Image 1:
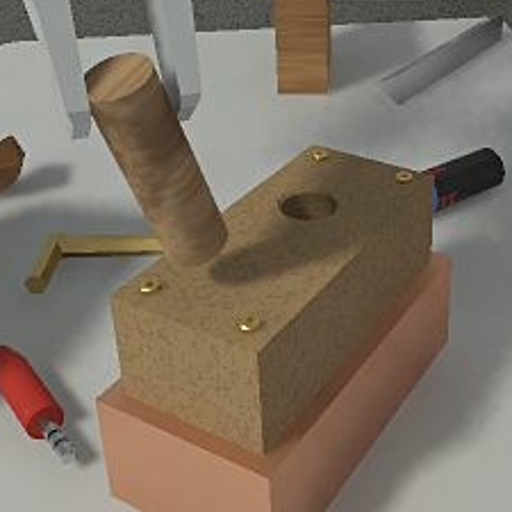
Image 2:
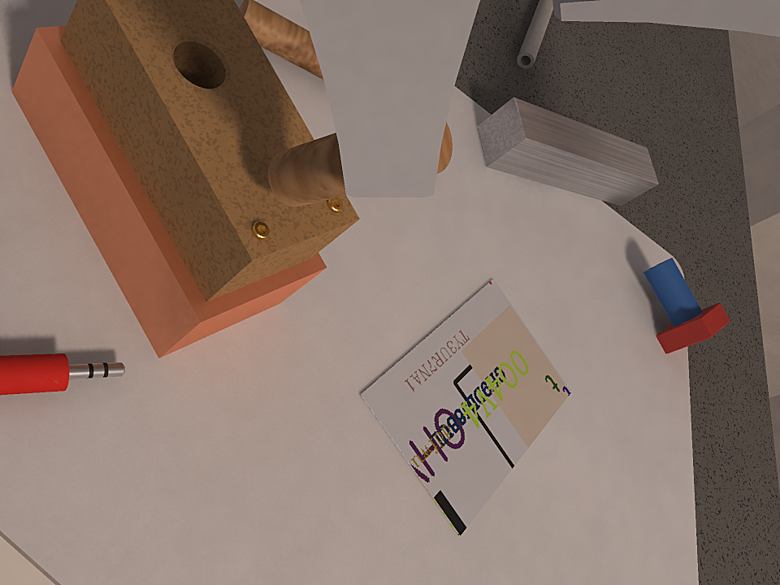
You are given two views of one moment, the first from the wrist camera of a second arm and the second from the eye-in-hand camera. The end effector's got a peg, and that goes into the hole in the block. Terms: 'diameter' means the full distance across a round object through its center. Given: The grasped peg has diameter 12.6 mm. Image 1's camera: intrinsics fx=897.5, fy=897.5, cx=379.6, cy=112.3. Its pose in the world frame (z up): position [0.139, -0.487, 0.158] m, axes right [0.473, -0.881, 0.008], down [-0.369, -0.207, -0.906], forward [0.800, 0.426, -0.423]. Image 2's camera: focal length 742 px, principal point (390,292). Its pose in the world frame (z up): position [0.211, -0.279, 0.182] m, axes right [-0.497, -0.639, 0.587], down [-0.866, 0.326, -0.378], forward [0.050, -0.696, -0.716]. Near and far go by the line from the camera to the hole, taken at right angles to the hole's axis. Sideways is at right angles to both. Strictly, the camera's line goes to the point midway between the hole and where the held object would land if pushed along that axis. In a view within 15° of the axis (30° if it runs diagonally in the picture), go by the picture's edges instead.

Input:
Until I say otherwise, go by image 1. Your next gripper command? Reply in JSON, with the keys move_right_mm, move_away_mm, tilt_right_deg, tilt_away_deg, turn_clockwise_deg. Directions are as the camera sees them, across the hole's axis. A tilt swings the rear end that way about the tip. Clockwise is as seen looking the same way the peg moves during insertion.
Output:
{"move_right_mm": 23.9, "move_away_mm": 27.9, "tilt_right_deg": 14, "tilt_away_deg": 14, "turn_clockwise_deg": 0}
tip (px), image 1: (196,241)
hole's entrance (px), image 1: (309,203)
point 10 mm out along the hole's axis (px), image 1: (308,164)
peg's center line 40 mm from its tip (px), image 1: (119,83)
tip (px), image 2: (292,178)
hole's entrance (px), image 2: (201,62)
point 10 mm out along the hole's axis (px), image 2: (219,36)
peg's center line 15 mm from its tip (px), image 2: (335,166)
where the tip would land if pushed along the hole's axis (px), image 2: (270,199)
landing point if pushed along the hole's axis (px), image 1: (200,283)
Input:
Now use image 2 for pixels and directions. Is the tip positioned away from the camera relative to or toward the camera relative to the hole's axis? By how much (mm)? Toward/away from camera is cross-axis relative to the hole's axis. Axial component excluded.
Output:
toward, 19.4 mm
